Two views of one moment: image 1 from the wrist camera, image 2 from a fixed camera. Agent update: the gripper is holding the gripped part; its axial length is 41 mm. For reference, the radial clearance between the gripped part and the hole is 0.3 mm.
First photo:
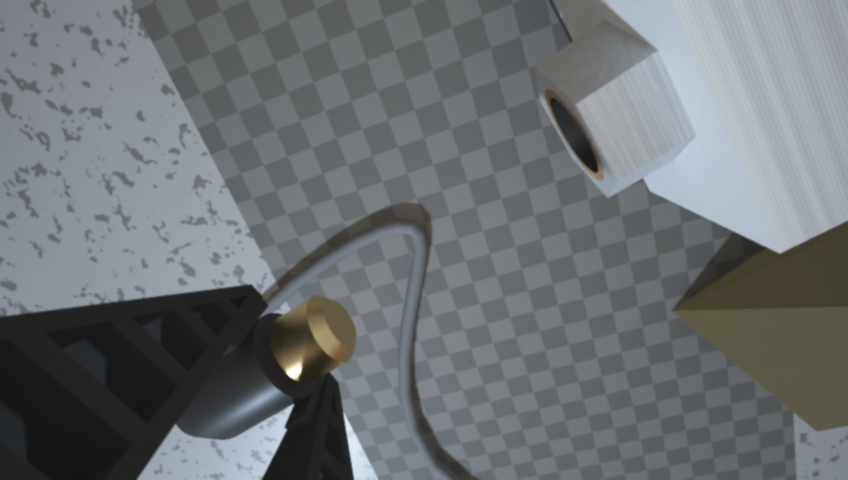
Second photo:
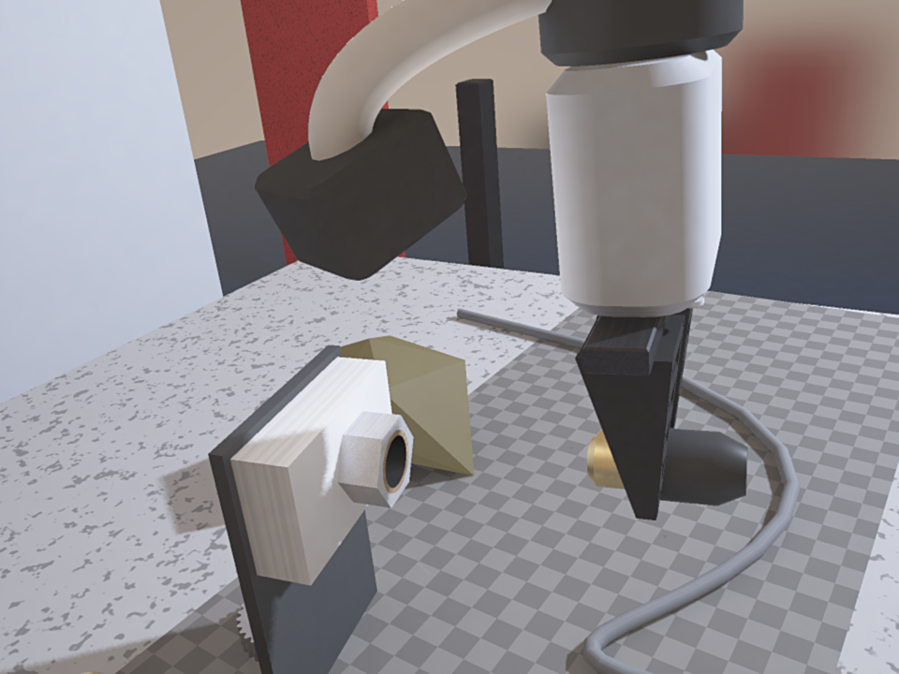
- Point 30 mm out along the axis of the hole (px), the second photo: [490, 473]
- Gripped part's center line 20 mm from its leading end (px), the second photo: [664, 464]
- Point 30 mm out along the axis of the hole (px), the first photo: [437, 221]
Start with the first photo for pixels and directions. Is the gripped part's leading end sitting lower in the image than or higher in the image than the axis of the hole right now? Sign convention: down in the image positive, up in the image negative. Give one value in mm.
7.2
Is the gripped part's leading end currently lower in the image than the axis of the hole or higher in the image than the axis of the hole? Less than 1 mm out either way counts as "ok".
Lower
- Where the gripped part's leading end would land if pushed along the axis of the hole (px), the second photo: [401, 435]
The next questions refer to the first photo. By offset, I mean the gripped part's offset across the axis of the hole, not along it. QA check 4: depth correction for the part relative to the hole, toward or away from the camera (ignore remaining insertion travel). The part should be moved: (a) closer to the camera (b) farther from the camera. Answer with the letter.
b
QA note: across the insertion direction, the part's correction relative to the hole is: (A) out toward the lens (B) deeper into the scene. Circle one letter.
B
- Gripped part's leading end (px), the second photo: [591, 458]
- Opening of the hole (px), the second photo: [396, 461]
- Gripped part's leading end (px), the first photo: [340, 322]
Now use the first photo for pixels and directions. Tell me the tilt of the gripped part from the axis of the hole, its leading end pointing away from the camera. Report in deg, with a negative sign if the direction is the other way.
3
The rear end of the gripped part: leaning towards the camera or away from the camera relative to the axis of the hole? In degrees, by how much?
3 degrees towards
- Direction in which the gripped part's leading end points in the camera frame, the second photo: [-0.93, -0.02, 0.37]
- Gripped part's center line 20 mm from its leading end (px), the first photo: [267, 366]
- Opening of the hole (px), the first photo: [573, 135]
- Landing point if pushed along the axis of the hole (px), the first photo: [598, 167]
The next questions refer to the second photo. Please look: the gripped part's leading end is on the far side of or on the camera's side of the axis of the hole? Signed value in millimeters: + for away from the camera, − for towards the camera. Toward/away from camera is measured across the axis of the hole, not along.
1.6
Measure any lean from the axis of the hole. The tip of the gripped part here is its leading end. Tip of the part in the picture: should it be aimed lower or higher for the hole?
higher
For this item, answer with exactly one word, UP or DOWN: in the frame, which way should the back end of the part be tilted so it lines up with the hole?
DOWN
